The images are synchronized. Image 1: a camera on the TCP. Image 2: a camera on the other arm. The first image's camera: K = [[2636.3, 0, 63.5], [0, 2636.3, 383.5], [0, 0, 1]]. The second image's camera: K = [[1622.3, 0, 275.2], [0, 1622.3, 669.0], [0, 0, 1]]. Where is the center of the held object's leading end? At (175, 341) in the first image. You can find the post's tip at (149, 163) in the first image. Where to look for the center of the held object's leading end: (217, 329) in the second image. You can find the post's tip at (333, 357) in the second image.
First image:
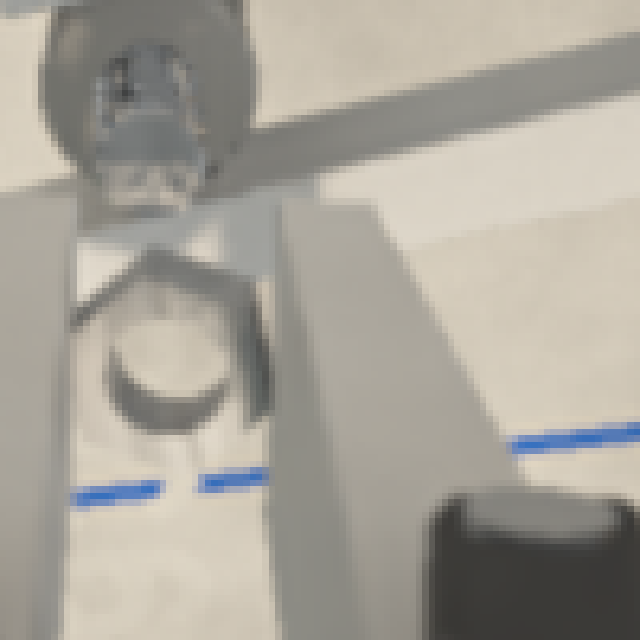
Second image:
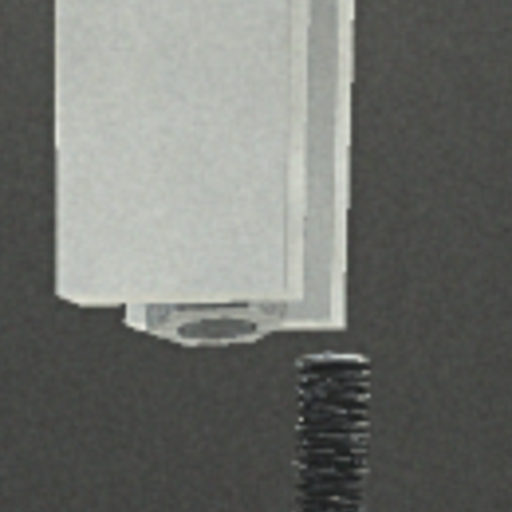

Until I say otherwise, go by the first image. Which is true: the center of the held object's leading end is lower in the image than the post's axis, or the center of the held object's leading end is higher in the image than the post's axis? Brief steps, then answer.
Leading end at (175, 341), post at (149, 163)
Gap along the axis ≈ 2.1 mm
Pushed straight on, it lands at (175, 330)
Its miss has a component of 167.2 px toward the bottom of the picture
Scale that way ≈ 18.55 px/mm
Offset = 167.2 / 18.55 = 9.0 mm
Answer: lower
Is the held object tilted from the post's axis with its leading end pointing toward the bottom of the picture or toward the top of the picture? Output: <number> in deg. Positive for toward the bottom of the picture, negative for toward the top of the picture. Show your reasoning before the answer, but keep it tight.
Leading end at (175, 341)
10 mm back along its center line: (155, 417)
If it were straight, that would be at (177, 398)
The difference has a component of 20.8 px toward the bottom of the picture
At about 19.64 px/mm, that's 20.8 / 19.64 = 1.1 mm
Its tail end leans asin(1.1 / 10) = 6° that way, so its leading end points toward the top of the picture
Answer: -6
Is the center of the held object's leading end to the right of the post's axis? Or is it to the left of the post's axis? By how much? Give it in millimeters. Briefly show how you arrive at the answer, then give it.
Leading end at (175, 341), post at (149, 163)
Gap along the axis ≈ 2.1 mm
Pushed straight on, it lands at (175, 330)
Its miss has a component of 27.9 px to the right
Scale that way ≈ 19.1 px/mm
Offset = 27.9 / 19.1 = 1.5 mm
Answer: right, 1.5 mm
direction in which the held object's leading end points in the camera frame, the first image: [0.14, -0.39, 0.91]
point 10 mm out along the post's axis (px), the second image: (336, 226)
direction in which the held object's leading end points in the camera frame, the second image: [0.06, 1.00, -0.06]
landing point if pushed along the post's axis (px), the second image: (216, 356)
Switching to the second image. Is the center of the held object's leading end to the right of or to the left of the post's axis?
left
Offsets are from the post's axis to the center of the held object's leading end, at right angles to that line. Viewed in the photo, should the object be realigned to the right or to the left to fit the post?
Right
